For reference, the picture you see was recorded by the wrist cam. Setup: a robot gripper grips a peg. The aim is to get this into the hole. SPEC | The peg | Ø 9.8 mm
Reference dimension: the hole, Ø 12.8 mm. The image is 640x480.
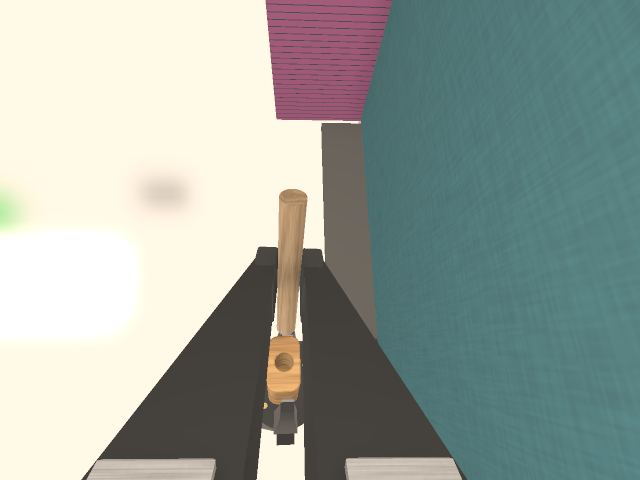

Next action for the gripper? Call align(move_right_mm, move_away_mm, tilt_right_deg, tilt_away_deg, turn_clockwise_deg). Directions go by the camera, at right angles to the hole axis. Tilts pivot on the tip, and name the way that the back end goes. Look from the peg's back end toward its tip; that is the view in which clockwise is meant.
align(-0.2, 1.7, 0, -8, 0)
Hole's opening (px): (284, 361)
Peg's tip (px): (286, 326)
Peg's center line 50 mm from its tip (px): (289, 262)
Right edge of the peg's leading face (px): (295, 327)
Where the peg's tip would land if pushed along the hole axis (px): (284, 364)
